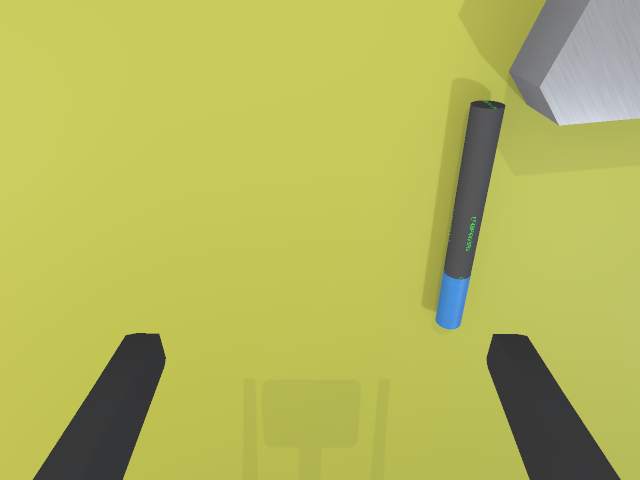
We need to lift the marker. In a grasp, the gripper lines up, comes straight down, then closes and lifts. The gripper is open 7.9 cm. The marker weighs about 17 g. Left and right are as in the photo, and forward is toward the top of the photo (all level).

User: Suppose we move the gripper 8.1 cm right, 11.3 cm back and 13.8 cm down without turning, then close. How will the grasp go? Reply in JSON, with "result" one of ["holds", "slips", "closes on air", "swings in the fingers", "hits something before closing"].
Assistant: {"result": "holds"}

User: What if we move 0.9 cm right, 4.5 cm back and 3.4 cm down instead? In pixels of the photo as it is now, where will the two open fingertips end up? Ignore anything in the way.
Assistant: (239, 366) and (457, 367)

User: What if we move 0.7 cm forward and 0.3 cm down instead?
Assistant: (160, 316) and (492, 317)

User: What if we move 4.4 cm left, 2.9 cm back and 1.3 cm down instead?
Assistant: (51, 383) and (311, 384)

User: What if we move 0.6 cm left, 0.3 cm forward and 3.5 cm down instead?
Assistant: (179, 253) and (435, 253)

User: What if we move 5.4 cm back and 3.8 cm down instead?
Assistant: (221, 374) and (427, 374)

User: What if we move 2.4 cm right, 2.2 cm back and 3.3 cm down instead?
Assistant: (277, 319) and (514, 320)
